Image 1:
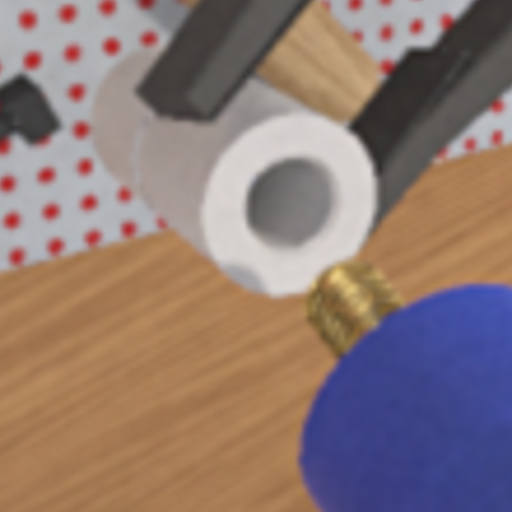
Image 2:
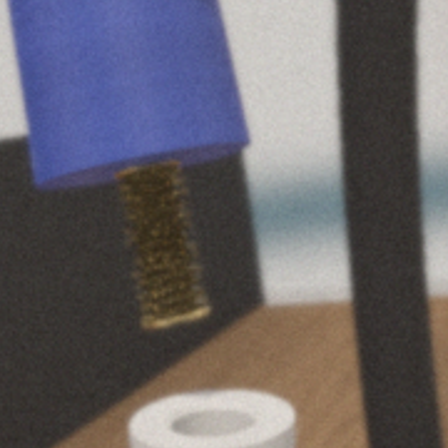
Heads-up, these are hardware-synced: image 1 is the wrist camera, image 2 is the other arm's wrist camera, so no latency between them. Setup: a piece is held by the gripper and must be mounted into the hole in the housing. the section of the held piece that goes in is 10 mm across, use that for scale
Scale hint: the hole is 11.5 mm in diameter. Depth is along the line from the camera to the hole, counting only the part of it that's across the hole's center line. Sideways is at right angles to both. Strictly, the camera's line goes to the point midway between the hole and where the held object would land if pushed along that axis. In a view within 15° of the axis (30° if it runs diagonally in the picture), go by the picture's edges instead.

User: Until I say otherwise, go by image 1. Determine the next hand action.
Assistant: Swing the piece's tail end 10 degrees up in the image and 10 degrees toward the camera, pivoting on its leading end. Shift the piece 4.9 mm up in the image and 4.6 mm toward the camera. Then guide it straight in.
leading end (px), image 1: (340, 293)
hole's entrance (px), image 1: (291, 206)
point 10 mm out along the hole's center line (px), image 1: (328, 231)
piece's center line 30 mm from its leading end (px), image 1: (474, 457)
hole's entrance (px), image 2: (213, 418)
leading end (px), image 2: (176, 319)
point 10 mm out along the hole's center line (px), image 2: (211, 345)
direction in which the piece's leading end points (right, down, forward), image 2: [0.21, 0.97, -0.12]
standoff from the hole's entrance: 12.6 mm
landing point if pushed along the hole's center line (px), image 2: (178, 408)
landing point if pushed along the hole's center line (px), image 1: (294, 258)
